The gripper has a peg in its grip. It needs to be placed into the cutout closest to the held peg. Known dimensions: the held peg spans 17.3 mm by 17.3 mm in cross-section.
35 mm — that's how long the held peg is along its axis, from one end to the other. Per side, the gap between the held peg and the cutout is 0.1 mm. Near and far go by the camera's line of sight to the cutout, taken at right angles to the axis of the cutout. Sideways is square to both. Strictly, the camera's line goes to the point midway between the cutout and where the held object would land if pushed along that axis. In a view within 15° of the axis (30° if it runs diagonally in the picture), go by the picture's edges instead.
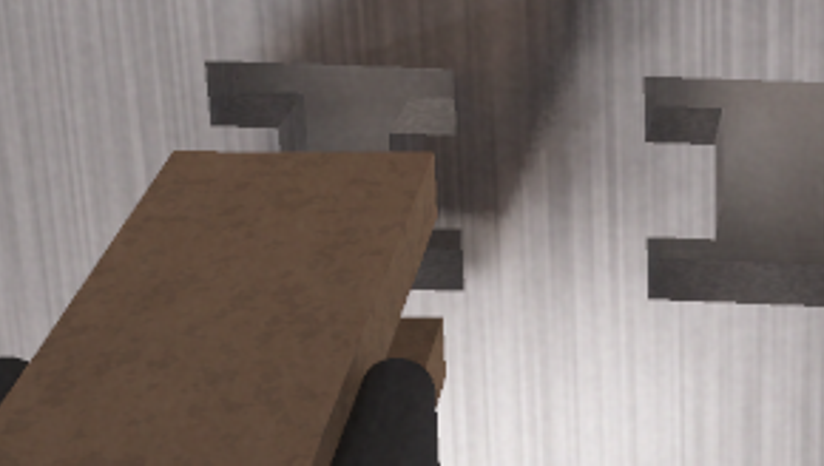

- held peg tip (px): (312, 266)
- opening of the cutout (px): (336, 177)

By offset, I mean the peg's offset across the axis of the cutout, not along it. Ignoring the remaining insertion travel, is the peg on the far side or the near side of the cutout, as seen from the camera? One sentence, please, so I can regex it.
It is on the far side.

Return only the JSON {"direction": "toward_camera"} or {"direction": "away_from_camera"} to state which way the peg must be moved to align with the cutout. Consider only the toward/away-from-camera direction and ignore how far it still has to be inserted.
{"direction": "toward_camera"}

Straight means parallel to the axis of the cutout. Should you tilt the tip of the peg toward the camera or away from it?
toward

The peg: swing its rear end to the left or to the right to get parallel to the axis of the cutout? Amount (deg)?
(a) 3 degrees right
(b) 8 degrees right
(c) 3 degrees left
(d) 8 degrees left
c
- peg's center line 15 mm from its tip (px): (249, 400)
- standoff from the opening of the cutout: 6.6 mm
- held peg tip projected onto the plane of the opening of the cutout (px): (342, 216)
